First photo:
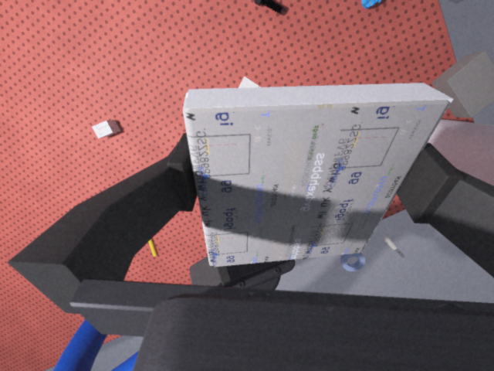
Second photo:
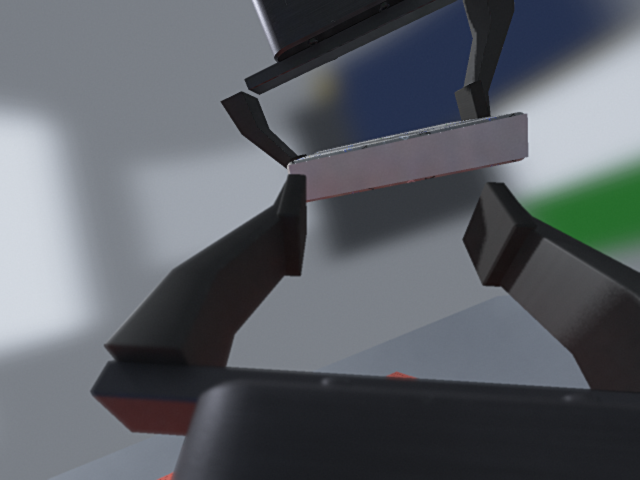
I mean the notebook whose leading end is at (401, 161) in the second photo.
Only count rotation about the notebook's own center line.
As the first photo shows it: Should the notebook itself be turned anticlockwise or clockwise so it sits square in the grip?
Clockwise

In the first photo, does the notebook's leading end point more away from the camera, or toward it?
Away

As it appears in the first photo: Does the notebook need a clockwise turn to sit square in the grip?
Yes

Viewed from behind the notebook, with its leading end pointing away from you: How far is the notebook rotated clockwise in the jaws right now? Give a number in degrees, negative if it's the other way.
-10

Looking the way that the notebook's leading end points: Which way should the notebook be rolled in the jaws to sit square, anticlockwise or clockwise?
Clockwise
